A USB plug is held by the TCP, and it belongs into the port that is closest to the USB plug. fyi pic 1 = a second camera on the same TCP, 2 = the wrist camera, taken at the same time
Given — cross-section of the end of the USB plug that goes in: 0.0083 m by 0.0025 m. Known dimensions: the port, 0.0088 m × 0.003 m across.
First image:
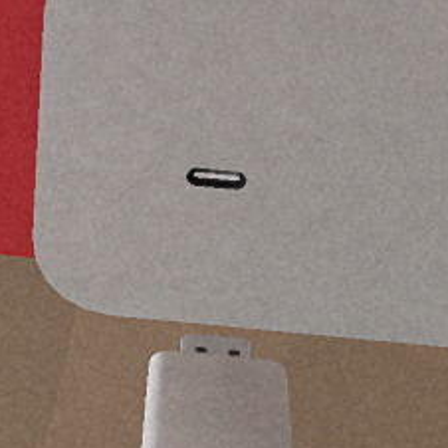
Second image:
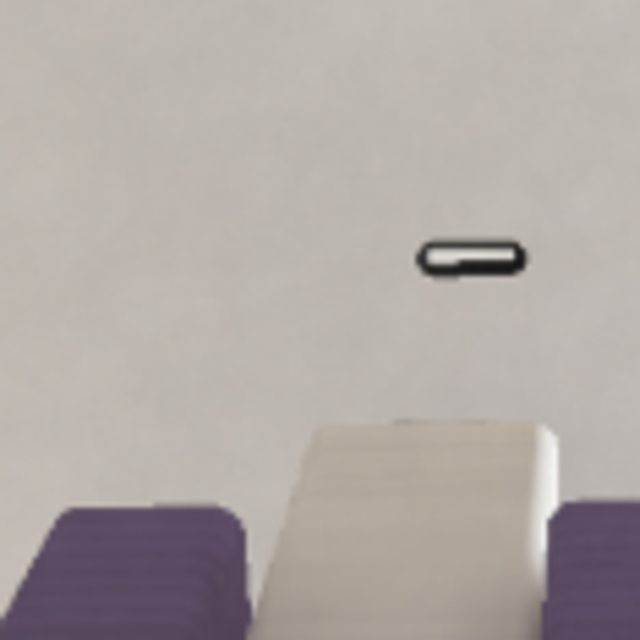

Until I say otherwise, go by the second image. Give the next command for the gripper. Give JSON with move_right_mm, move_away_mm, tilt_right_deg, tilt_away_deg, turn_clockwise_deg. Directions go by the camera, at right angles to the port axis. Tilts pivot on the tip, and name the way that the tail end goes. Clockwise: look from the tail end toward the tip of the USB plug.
{"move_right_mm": 0.0, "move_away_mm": 0.0, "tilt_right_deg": 0, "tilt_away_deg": 0, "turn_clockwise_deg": 0}
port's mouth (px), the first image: (216, 178)
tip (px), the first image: (216, 343)
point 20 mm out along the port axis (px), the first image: (216, 247)
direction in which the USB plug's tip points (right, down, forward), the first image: [0.03, -0.42, 0.91]
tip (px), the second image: (440, 436)
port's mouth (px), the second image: (471, 258)
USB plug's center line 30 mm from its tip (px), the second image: (407, 627)
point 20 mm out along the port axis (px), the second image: (458, 332)
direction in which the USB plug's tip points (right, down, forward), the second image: [0.01, -0.40, 0.92]
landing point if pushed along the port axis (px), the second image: (471, 258)
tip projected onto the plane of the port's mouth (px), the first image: (216, 178)

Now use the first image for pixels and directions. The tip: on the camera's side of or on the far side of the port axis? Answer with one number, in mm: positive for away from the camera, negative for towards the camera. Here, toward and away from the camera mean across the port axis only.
0.0
